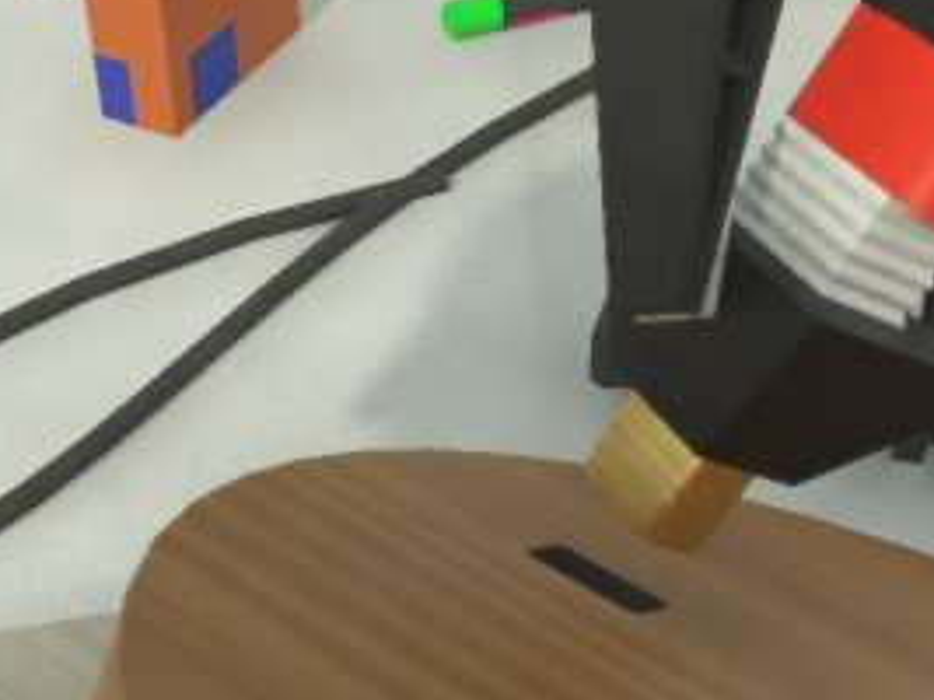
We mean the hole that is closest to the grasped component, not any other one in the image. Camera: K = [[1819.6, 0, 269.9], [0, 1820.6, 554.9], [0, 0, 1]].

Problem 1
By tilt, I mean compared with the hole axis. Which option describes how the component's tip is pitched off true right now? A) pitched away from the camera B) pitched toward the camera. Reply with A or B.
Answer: A
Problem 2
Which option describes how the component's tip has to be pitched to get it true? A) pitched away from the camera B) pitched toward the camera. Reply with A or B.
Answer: B
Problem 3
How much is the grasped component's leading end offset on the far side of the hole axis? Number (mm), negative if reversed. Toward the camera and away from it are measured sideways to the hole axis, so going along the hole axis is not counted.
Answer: 1.4
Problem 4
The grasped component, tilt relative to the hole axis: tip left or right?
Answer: left
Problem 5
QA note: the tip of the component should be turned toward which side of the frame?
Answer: Right
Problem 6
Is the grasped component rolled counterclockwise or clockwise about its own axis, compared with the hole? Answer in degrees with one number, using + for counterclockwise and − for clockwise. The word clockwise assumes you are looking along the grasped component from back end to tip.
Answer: -23
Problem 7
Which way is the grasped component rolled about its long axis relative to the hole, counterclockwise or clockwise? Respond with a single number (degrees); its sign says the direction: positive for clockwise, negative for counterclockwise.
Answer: 23
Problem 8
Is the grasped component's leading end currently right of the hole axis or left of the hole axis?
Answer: right
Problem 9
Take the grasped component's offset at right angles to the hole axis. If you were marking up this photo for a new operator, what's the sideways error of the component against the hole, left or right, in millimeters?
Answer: Right, 1.0 mm
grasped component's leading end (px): [637, 510]
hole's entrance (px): [597, 578]
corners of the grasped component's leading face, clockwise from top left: [578, 465], [631, 480], [698, 557], [644, 543]
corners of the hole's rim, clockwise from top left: [520, 550], [561, 543], [673, 606], [635, 616]
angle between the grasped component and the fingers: 35 degrees
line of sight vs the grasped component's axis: 72 degrees
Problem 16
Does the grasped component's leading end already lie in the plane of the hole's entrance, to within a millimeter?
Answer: no
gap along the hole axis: 7.3 mm
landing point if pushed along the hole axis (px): [608, 578]
